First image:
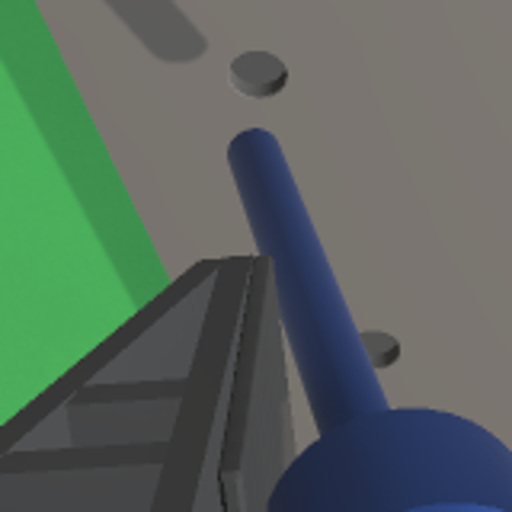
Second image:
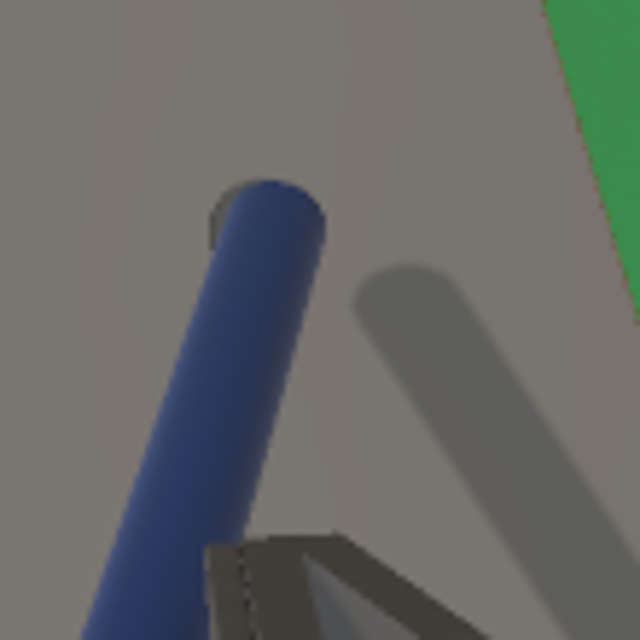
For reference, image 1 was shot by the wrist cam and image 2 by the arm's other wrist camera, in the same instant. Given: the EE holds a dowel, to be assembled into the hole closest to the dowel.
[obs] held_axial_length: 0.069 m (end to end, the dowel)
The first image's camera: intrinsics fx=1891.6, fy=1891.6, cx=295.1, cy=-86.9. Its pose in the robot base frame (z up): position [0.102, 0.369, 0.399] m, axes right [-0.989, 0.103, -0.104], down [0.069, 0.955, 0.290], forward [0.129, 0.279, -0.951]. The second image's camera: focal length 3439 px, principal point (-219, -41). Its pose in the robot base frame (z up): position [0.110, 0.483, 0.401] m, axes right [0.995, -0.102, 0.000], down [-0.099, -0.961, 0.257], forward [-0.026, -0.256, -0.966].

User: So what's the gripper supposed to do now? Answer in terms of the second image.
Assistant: Tilt the dowel's tail end 10° right and 19° up in the image, pivoting on its leading end. Move the dowel 0.001 m down in the image. Then guide it straight in.
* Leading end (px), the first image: (254, 154)
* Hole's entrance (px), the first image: (257, 75)
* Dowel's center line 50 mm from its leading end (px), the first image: (367, 454)
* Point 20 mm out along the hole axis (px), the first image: (247, 230)
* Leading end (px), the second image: (275, 227)
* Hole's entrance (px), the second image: (264, 233)
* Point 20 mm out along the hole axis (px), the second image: (293, 270)
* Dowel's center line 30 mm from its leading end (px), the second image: (176, 548)
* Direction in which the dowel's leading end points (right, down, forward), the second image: [0.25, -0.32, 0.91]
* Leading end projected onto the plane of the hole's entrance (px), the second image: (262, 212)
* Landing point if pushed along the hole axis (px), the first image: (258, 84)
